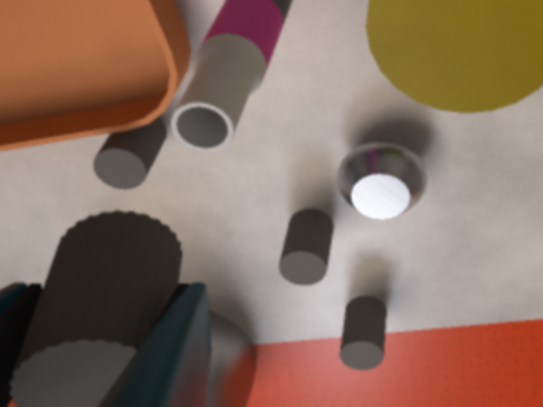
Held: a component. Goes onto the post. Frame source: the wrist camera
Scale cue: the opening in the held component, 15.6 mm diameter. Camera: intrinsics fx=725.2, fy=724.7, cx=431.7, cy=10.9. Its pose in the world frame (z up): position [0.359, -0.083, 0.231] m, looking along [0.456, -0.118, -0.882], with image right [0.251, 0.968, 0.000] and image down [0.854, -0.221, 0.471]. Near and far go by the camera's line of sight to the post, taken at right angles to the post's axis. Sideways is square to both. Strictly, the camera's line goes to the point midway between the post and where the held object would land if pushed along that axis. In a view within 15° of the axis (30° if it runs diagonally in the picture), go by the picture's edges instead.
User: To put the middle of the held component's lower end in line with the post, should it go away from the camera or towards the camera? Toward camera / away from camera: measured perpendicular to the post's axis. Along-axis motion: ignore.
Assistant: Away

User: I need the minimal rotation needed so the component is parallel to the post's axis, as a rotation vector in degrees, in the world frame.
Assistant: [10, -3, 0]

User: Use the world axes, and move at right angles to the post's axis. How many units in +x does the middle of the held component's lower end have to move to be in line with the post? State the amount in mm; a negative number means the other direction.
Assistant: 9

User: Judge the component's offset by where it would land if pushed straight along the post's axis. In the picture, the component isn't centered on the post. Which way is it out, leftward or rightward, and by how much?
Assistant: Leftward, 4 mm

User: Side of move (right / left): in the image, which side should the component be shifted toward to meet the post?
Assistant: Right

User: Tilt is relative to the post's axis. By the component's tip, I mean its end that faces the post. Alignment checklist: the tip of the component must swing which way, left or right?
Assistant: right

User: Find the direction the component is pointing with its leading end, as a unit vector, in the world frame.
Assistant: [-0.06, -0.17, -0.98]

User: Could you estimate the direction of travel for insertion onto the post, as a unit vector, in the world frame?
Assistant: [0.00, 0.00, -1.00]

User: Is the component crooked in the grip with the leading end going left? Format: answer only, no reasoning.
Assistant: Yes
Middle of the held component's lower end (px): (121, 254)
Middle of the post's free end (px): (202, 127)
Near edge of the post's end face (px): (213, 105)
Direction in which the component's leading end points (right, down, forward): [-0.18, -0.47, 0.86]
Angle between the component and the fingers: 19°

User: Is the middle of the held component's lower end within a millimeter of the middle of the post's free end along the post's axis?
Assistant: No
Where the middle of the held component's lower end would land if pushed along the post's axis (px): (200, 92)
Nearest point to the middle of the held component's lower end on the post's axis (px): (126, 295)
